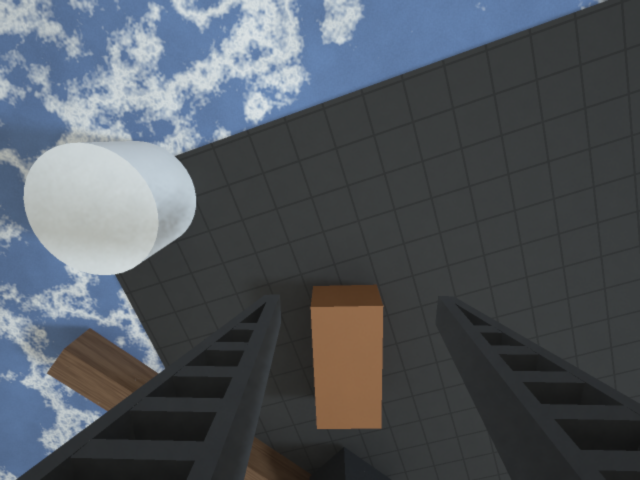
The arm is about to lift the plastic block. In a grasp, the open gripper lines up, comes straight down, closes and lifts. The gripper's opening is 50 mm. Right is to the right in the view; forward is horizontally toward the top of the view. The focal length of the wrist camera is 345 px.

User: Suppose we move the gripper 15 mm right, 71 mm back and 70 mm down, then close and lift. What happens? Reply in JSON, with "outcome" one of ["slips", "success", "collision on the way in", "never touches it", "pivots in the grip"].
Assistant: {"outcome": "collision on the way in"}

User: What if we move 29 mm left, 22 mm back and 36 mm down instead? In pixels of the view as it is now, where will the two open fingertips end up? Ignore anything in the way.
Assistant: (228, 312) and (340, 313)

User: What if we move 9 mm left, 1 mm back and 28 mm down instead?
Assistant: (269, 277) and (394, 278)

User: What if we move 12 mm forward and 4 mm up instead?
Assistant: (277, 279) and (444, 281)

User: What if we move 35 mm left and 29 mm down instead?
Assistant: (205, 272) and (327, 273)
